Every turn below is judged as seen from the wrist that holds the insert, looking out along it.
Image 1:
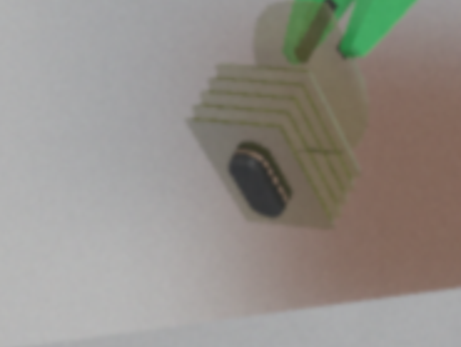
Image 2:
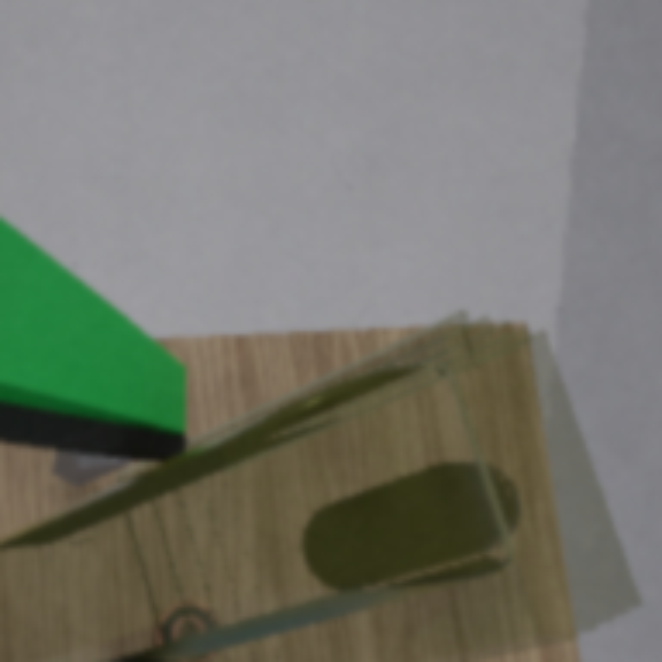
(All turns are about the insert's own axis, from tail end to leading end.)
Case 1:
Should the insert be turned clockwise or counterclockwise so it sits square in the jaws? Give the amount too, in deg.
clockwise, 17°

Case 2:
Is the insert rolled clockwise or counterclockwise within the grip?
counterclockwise
